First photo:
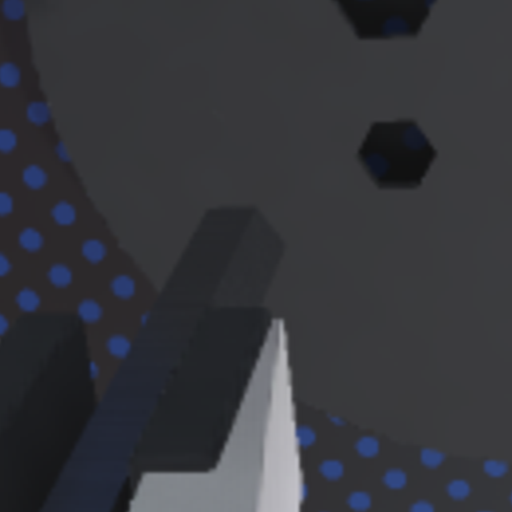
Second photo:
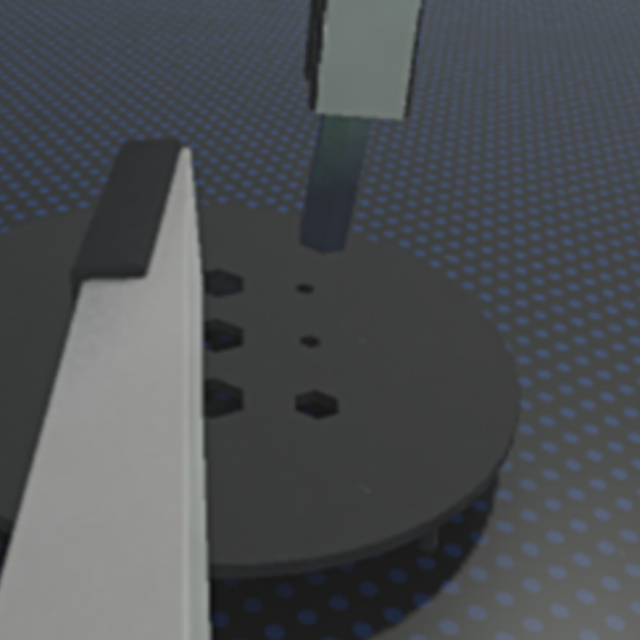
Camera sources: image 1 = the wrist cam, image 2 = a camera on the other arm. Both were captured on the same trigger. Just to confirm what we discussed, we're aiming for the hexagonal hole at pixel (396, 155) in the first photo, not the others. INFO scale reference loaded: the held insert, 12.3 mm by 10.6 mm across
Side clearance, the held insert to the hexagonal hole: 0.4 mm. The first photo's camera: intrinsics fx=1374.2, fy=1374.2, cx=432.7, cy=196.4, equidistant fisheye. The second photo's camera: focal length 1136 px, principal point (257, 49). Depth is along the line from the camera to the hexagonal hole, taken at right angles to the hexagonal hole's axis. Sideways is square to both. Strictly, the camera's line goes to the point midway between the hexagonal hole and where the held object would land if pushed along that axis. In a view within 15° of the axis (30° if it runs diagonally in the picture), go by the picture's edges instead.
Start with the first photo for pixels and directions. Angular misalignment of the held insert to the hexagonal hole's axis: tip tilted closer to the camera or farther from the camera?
Closer
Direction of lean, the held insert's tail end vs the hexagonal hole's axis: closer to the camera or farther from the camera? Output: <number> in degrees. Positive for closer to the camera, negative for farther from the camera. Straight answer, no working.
-5
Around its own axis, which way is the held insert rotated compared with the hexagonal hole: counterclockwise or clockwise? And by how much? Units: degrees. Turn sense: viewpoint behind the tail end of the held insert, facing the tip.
0°
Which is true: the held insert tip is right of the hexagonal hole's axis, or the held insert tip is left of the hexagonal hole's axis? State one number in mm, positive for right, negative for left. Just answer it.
-16
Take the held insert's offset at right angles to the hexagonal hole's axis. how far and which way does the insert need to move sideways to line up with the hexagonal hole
16 mm right
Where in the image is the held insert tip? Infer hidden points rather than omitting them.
(239, 244)
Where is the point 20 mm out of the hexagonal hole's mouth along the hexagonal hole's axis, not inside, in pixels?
(387, 193)
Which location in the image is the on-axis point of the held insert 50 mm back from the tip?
(129, 472)
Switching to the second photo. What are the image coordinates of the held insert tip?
(320, 242)
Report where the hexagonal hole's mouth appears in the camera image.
(316, 404)
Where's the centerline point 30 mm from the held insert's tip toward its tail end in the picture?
(345, 125)
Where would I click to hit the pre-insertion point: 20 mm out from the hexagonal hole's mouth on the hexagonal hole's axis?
(324, 337)
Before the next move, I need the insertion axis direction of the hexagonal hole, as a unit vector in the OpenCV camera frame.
[-0.08, 0.95, 0.30]
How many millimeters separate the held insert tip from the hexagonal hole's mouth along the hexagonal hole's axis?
54 mm
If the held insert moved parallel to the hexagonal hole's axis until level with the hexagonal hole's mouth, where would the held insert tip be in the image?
(299, 440)
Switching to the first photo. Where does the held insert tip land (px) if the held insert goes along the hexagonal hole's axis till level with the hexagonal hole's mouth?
(298, 128)
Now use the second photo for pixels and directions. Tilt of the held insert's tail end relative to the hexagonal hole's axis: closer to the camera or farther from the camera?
Closer
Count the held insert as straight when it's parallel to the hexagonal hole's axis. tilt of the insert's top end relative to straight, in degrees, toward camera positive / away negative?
+2°
